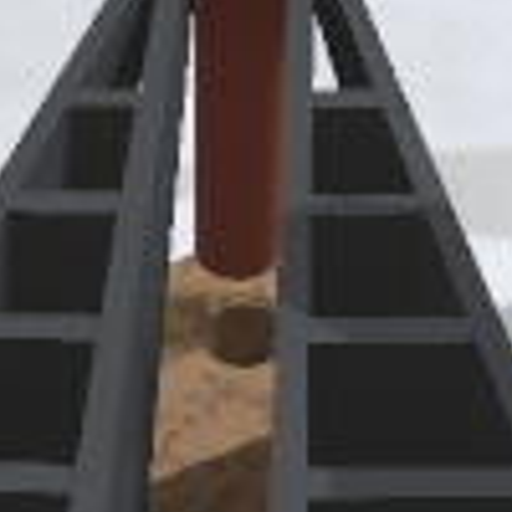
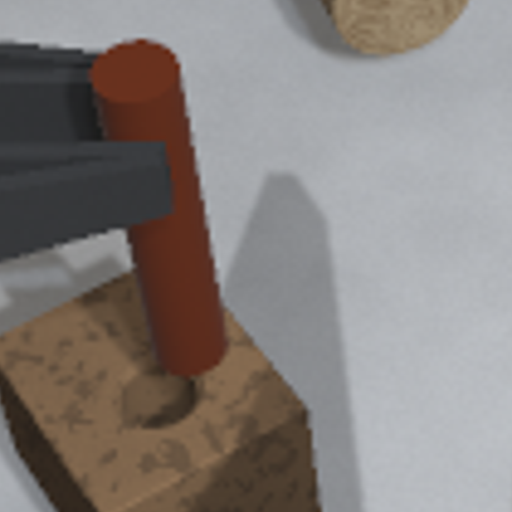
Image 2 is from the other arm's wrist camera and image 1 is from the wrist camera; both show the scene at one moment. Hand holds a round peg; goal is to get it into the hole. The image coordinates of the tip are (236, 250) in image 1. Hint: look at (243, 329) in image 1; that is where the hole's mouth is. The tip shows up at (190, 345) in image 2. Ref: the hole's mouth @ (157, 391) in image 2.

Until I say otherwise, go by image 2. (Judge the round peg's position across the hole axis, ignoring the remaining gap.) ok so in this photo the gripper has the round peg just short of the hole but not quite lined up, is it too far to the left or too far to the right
too far to the right
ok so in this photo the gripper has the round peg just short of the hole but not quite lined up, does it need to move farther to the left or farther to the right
farther to the left
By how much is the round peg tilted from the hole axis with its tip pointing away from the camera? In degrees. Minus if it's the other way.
3
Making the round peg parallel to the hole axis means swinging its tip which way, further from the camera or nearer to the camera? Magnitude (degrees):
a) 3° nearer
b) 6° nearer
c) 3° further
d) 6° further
a
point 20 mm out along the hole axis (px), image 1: (236, 190)
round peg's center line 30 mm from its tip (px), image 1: (241, 20)
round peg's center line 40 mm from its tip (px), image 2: (143, 113)
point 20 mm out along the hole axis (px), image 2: (134, 281)
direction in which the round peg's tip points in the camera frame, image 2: [0.00, 0.67, 0.74]
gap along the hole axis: 7.2 mm
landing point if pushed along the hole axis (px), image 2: (197, 383)
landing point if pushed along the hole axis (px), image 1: (239, 297)
